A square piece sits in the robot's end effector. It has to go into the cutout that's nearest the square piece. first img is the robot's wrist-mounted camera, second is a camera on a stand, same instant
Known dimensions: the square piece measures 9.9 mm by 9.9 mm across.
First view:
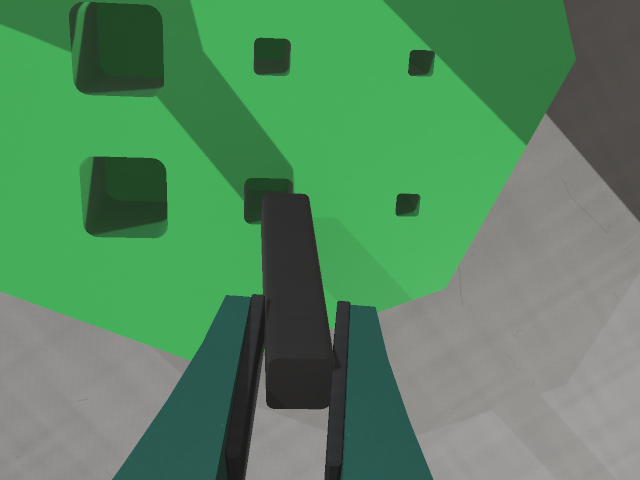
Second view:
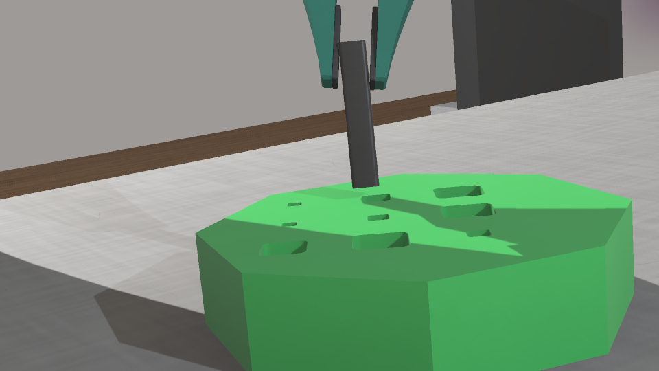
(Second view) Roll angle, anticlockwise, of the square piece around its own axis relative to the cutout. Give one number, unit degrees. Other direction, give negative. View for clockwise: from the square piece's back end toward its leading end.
-1

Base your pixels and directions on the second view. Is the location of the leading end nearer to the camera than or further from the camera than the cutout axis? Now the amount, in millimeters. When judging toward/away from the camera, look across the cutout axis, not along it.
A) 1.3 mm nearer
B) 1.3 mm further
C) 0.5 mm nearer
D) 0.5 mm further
B

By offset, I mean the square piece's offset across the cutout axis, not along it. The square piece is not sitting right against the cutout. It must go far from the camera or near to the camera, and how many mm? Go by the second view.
Near to the camera, by 1.3 mm.

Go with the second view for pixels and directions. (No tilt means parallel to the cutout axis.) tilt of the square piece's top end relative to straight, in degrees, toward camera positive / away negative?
-9°

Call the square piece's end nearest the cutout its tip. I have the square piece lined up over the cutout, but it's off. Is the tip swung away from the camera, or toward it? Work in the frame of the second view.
Toward the camera.
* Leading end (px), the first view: [285, 214]
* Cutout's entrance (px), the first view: [268, 201]
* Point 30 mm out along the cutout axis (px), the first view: [269, 252]
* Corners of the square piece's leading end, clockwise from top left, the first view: [262, 192], [310, 194], [306, 235], [260, 233]
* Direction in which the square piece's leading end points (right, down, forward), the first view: [-0.08, -0.51, 0.86]
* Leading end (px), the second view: [366, 186]
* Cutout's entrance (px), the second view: [376, 198]
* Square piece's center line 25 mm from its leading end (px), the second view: [359, 120]
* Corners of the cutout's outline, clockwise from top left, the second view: [362, 196], [390, 193], [391, 200], [362, 202]
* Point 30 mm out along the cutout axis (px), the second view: [370, 118]
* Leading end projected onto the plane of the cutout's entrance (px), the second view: [366, 198]
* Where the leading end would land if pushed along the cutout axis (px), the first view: [284, 207]

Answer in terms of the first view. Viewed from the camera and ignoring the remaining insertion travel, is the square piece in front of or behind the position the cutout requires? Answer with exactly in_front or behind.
behind

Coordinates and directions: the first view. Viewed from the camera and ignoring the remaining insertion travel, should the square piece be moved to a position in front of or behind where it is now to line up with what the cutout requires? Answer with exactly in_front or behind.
in_front
